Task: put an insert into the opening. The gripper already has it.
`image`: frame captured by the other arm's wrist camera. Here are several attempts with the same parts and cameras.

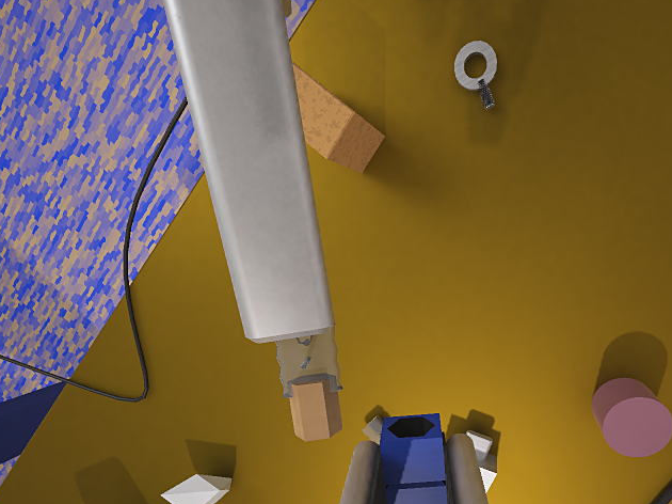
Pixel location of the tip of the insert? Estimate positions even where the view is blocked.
[319, 432]

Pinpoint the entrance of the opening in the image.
[411, 426]

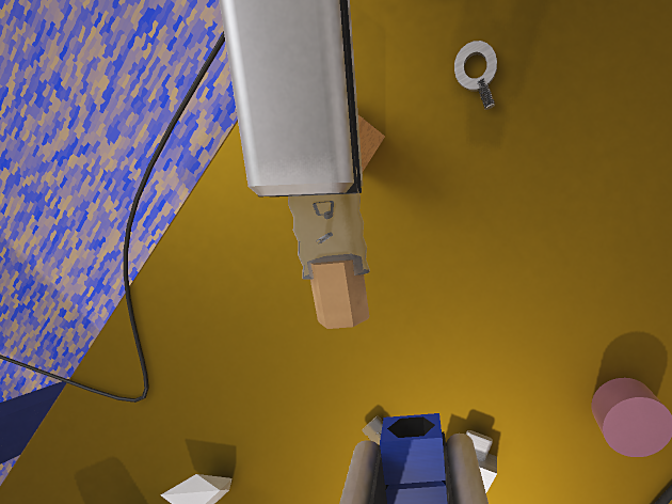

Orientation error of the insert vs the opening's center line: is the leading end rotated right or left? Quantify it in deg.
Right, 1°

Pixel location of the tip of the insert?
[343, 320]

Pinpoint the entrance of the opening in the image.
[411, 426]

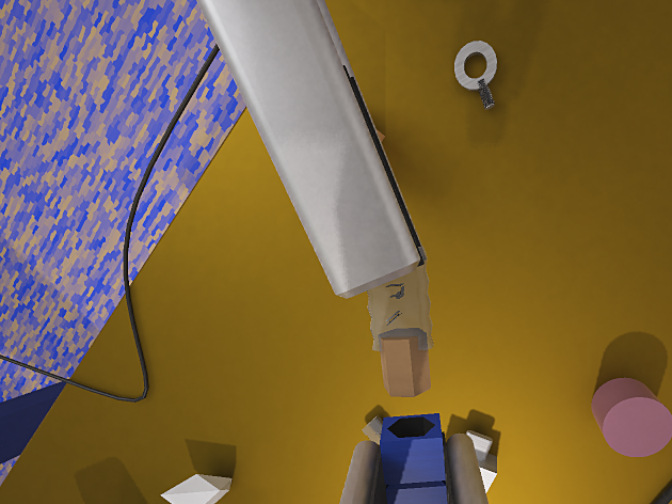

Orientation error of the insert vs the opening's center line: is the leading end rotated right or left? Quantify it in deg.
0°

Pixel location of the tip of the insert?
[407, 388]

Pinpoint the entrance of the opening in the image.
[411, 426]

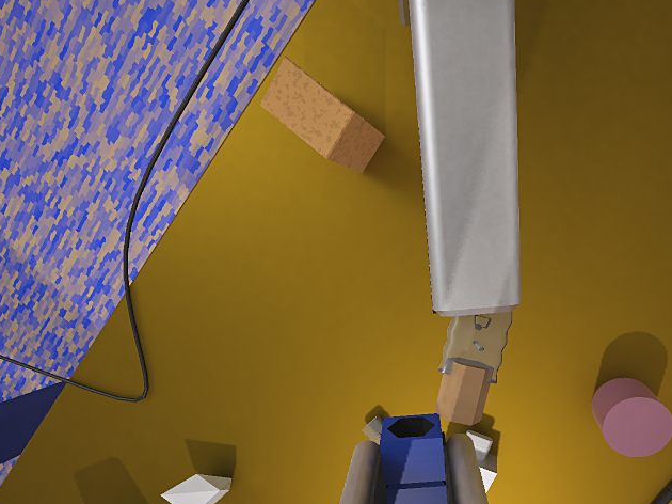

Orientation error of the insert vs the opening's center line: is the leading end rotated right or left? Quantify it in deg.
Left, 17°

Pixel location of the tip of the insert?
[457, 416]

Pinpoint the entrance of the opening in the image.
[411, 426]

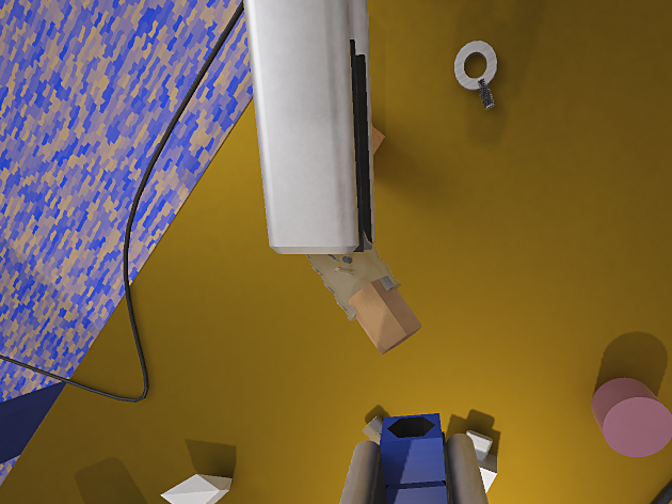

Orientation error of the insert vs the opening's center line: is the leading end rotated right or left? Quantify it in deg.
Right, 29°

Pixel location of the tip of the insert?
[401, 340]

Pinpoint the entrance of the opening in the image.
[411, 426]

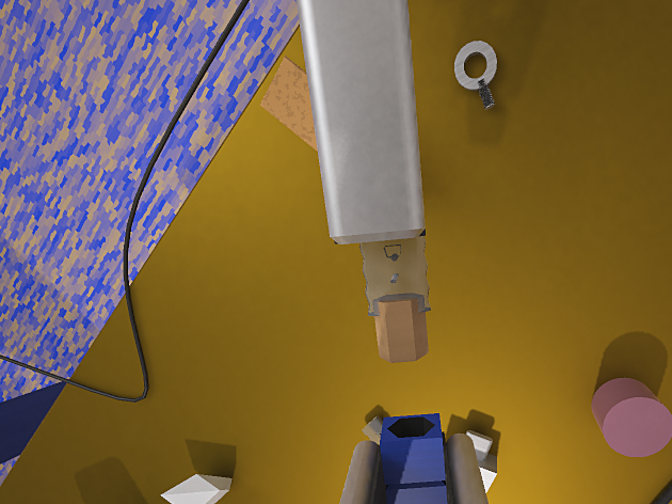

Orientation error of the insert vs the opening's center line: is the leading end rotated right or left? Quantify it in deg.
0°

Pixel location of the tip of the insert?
[404, 355]

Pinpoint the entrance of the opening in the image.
[411, 426]

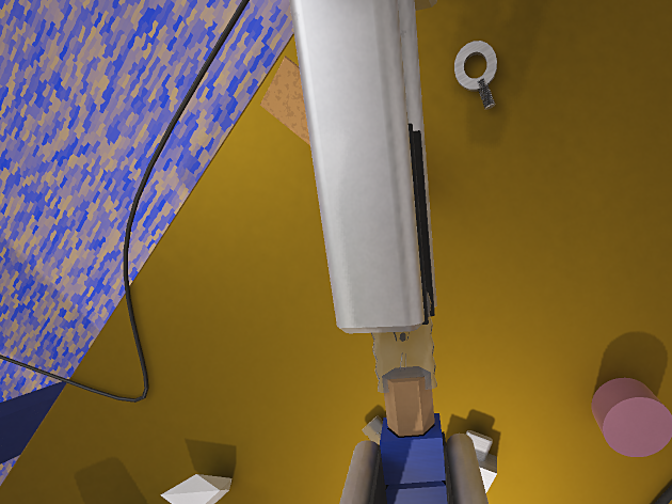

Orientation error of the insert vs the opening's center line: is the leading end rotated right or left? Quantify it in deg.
0°

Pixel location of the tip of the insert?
[411, 425]

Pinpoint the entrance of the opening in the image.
[411, 426]

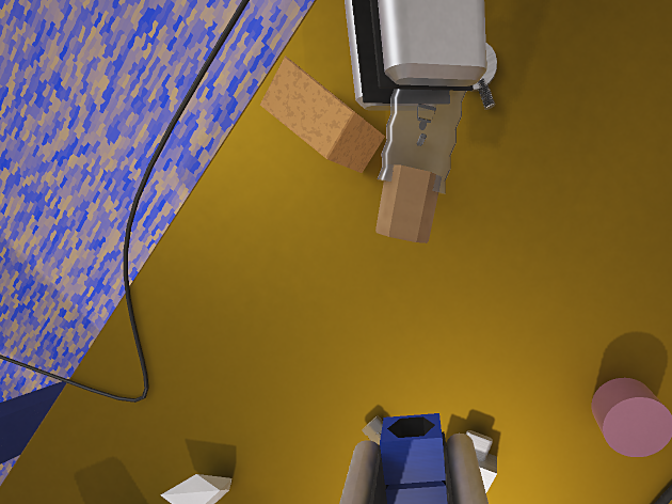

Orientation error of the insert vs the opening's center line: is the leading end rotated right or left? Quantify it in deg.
Left, 17°

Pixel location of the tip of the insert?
[401, 238]

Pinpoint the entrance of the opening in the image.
[411, 426]
